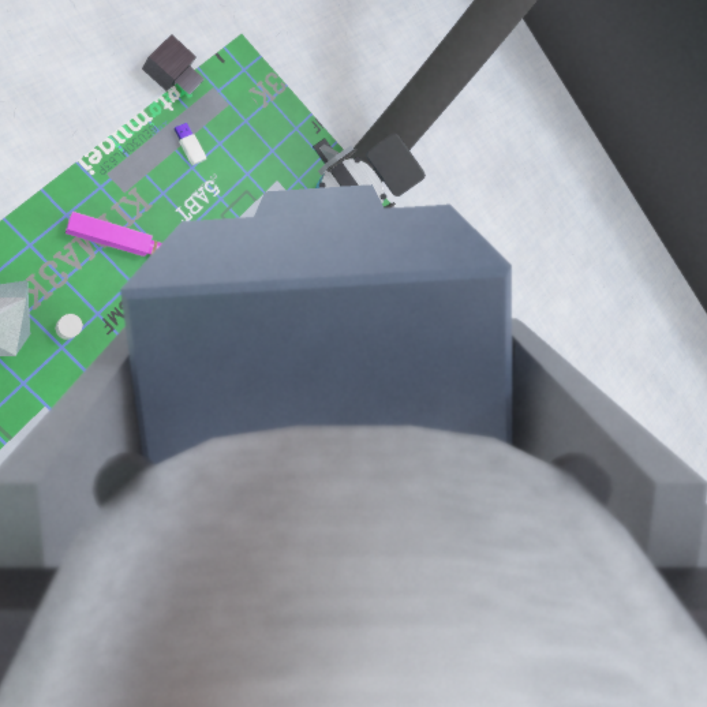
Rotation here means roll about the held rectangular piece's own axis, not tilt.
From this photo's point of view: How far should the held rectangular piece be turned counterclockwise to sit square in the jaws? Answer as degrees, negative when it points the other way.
-4

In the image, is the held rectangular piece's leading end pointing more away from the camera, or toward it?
Away

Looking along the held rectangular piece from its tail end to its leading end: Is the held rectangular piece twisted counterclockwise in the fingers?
Yes
